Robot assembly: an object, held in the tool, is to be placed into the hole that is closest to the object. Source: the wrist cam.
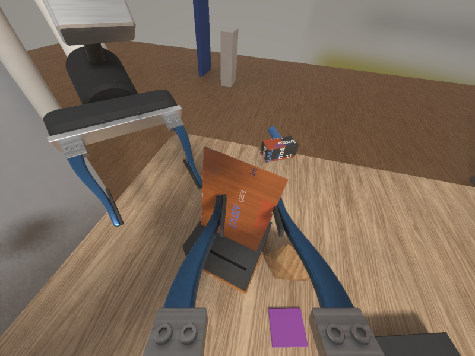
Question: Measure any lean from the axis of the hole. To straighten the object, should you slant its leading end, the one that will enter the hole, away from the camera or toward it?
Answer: away
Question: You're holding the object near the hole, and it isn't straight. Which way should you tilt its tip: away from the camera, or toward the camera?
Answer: away
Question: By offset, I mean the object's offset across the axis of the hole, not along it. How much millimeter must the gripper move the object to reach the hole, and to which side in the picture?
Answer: 5.7 mm to the left
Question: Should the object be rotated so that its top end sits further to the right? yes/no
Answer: no
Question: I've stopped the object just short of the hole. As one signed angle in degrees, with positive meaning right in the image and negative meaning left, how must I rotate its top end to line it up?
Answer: -5°
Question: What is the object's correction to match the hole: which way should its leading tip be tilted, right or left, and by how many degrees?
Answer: Right, 5 degrees
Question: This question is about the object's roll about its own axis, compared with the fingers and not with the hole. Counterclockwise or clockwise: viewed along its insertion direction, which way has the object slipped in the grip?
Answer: It has slipped clockwise in the grip.
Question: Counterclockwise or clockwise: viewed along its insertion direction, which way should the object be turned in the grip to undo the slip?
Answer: It should be turned counterclockwise in the grip.
